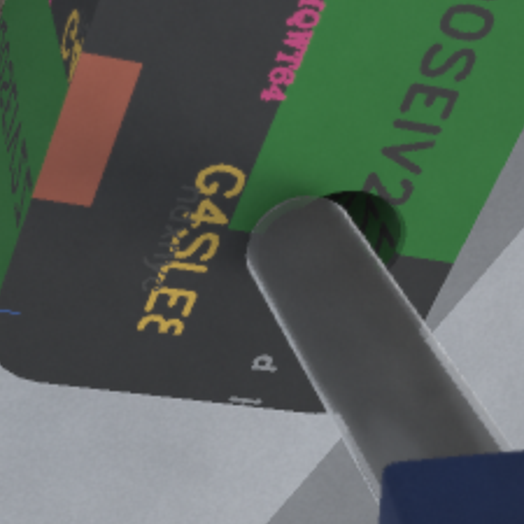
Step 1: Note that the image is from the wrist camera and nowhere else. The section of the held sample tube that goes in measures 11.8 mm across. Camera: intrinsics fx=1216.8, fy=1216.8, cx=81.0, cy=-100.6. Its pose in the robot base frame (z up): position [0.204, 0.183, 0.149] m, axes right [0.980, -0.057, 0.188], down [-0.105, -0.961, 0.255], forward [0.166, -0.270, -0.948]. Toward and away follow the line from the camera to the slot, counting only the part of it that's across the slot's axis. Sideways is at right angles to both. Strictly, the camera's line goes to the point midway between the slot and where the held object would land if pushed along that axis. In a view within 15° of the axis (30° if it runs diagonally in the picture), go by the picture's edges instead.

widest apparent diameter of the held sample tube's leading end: 101 px
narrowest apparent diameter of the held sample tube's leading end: 75 px
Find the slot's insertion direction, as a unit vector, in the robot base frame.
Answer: [0.06, 0.17, -0.98]
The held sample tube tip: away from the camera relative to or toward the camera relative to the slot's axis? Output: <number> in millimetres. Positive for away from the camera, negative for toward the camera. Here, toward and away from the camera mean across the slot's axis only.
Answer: -4.0
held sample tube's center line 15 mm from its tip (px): (359, 339)
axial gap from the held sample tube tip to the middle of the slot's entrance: 0.7 mm
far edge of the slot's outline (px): (360, 286)
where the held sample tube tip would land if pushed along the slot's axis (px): (294, 234)
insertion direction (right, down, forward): [-0.14, -0.42, 0.90]
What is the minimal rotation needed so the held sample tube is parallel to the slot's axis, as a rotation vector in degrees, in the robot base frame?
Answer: [2, -6, -1]
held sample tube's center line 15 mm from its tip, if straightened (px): (343, 346)
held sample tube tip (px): (296, 238)
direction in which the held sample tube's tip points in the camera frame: [-0.24, -0.38, 0.89]
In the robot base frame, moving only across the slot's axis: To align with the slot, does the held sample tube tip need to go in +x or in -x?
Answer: +x
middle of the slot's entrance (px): (341, 244)
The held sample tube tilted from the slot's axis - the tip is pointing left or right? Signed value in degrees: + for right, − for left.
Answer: -6
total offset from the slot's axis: 5.7 mm
